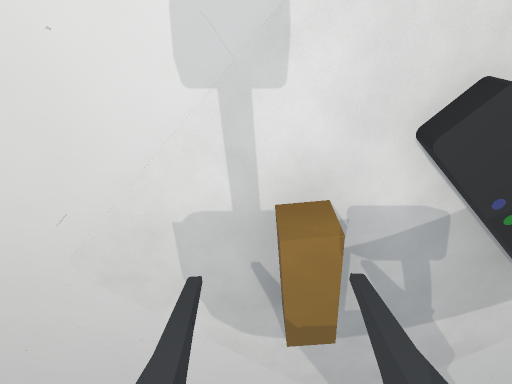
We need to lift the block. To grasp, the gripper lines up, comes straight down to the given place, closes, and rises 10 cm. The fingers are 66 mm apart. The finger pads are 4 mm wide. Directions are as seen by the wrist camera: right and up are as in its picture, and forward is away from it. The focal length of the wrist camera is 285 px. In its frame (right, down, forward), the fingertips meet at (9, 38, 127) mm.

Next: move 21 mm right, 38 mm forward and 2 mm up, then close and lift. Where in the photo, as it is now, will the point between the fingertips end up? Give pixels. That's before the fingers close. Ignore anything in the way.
(308, 254)

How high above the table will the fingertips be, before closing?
22 mm

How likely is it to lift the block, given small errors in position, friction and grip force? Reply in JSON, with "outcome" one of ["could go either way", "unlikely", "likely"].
{"outcome": "likely"}
